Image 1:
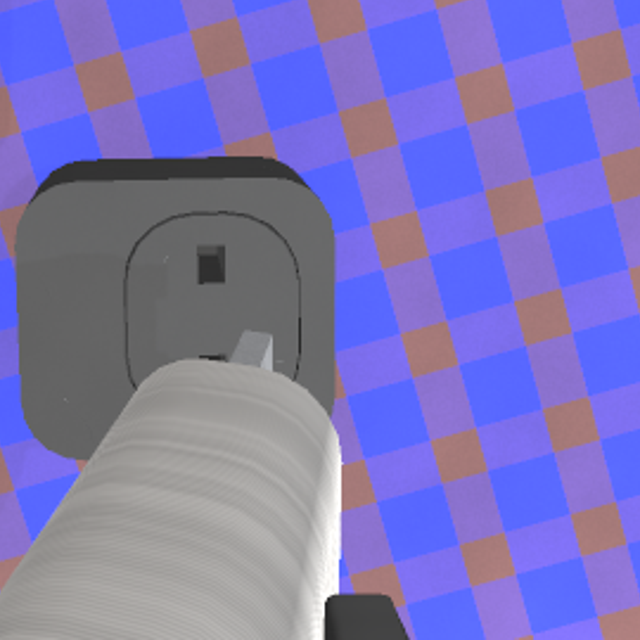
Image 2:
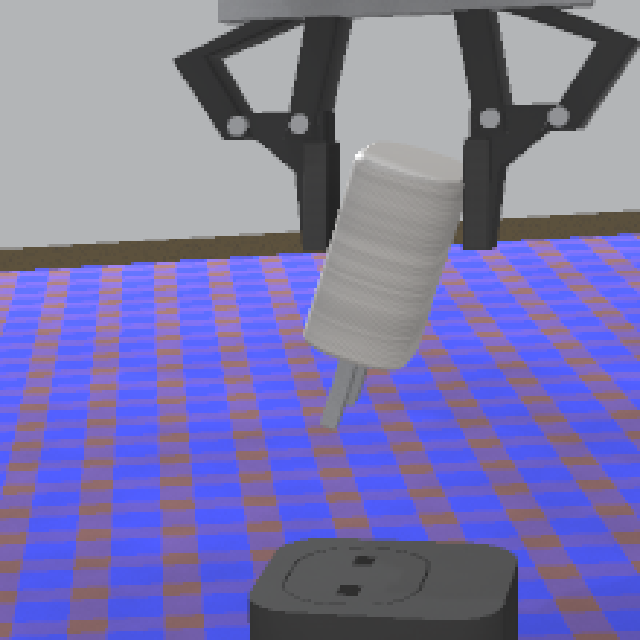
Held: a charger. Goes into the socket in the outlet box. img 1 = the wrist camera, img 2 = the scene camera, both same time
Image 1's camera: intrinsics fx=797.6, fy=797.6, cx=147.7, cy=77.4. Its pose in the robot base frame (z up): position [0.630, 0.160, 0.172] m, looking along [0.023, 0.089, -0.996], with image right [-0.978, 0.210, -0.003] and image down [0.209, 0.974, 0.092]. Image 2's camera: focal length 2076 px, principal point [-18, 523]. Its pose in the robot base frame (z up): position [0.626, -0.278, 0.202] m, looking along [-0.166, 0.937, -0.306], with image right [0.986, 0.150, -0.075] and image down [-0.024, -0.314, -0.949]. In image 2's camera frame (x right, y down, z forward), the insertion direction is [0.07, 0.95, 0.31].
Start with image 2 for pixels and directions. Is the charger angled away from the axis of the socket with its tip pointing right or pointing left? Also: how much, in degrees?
17.4 degrees left

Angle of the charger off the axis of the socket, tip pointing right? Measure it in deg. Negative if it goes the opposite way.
-17.4

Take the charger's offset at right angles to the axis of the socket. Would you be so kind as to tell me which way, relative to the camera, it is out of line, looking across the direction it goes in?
Toward the camera

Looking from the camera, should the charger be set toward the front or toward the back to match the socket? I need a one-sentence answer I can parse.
It should be set toward the back.

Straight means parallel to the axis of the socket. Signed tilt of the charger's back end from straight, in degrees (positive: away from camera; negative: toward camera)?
-2.9°

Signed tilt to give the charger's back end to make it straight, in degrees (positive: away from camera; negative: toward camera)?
+2.9°

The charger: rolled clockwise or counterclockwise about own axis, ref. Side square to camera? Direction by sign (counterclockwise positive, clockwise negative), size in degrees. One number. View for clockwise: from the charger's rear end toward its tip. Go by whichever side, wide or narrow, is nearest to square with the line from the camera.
-6.7
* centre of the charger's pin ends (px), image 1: [257, 426]
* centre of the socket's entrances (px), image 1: [212, 319]
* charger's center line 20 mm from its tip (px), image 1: [228, 514]
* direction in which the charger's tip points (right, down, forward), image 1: [0.31, -0.10, 0.95]
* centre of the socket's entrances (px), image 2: [356, 575]
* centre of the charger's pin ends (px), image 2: [338, 413]
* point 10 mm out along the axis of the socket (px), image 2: [355, 537]
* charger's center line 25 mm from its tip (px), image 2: [368, 318]
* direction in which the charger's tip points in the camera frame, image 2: [-0.22, 0.90, 0.39]
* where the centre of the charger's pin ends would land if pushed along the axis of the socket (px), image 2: [342, 577]
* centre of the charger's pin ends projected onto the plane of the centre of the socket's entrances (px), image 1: [228, 311]
